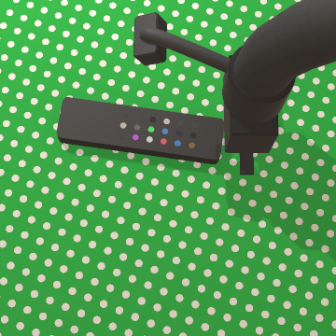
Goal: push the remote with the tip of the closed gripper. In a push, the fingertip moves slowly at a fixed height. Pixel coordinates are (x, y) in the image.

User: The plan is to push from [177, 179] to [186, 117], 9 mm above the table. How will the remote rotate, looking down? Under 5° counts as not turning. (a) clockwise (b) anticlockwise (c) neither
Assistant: b

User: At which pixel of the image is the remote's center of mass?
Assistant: [140, 130]
